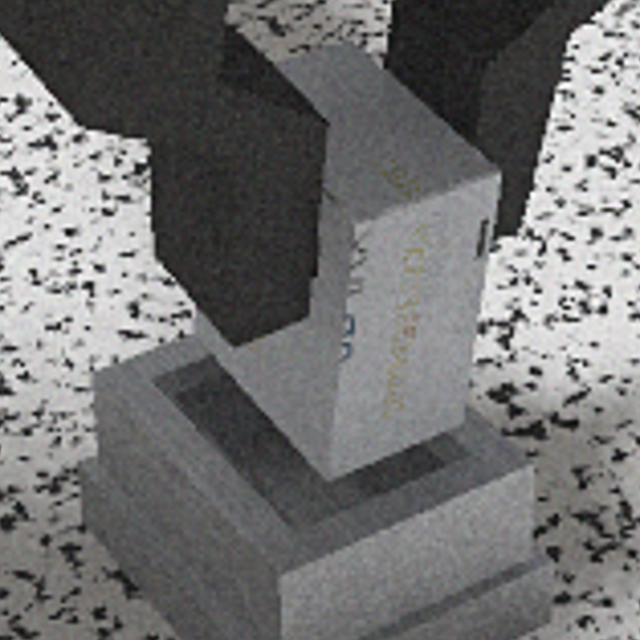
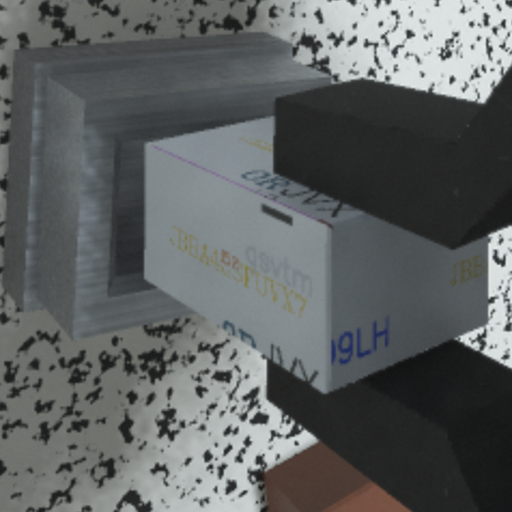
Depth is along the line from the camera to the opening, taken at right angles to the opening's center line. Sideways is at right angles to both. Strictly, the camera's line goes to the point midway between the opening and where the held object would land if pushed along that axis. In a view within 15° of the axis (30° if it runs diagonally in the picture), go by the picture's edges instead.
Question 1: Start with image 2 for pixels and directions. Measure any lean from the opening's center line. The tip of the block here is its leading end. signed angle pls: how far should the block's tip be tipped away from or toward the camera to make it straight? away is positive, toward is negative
+5°
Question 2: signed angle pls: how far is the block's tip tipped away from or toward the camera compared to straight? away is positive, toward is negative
-5°
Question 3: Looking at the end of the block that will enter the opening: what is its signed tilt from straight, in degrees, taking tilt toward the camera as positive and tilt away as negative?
5°
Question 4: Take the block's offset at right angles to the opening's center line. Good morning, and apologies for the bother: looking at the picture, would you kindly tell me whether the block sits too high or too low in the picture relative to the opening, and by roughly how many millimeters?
Too high, by 2.2 mm
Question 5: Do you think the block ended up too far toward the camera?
Yes
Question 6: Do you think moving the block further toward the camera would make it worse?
Yes
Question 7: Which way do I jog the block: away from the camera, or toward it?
away
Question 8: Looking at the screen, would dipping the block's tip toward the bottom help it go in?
No
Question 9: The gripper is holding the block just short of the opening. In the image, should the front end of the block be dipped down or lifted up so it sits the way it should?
up
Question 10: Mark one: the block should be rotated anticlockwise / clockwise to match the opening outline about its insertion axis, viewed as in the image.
clockwise
